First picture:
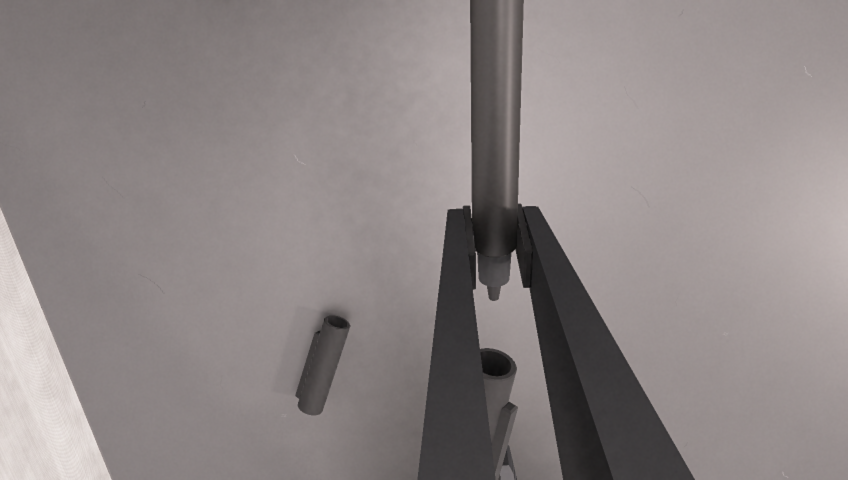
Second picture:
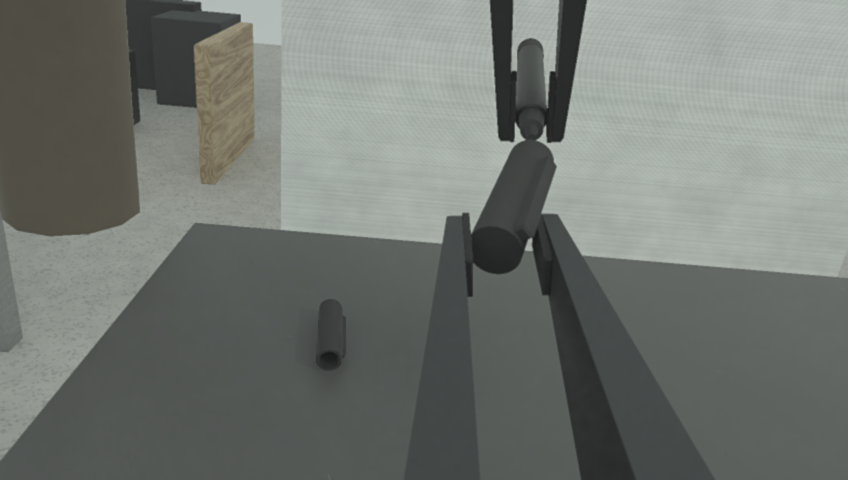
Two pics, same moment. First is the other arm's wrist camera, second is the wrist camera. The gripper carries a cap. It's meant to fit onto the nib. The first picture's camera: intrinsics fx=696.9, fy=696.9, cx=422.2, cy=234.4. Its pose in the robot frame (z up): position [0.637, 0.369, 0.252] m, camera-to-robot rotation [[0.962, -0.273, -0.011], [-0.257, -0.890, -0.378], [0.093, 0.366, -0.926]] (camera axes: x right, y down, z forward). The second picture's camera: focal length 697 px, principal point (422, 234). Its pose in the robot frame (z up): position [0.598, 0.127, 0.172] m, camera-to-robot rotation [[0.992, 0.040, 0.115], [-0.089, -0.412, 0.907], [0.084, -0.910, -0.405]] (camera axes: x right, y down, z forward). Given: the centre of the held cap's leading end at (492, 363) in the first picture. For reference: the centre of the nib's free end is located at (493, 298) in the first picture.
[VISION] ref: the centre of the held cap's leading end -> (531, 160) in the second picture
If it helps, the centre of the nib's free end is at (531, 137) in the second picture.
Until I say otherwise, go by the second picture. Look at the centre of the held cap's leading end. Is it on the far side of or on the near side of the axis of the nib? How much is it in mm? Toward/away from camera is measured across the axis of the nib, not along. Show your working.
The second picture: leading end at (531, 160), nib at (531, 137)
The first picture: leading end at (492, 363), nib at (493, 298)
Let g be the gap along the axis, d the offset away from the second picture's camera, and s the offset to the right in the second picture
s ≈ -0.2 mm
In the second picture it looks 5.3 mm out along the axis: 0.4 g + 0.92 d = 5.3
In the first picture it looks 14.1 mm out along the axis: 0.82 g - 0.57 d - 0.02 s = 14.1
Solving: g = 16.3 mm, d = -1.3 mm
=> Near side, 1.3 mm
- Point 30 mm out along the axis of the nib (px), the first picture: (492, 405)
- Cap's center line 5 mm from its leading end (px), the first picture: (488, 380)
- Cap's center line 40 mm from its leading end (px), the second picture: (495, 247)
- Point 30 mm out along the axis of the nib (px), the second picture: (532, 191)
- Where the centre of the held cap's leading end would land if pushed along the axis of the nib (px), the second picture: (531, 133)
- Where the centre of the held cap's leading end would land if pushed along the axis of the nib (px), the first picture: (493, 301)
